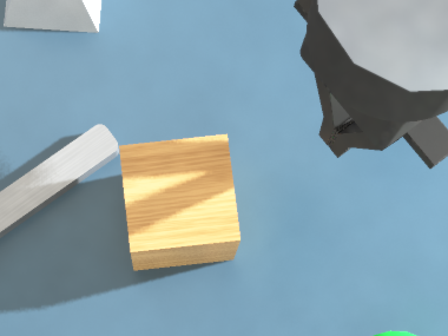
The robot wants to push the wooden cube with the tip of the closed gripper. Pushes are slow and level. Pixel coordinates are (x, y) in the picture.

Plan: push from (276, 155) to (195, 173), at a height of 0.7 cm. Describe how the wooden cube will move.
It slides, and turns counterclockwise by about 25° (seen from above).
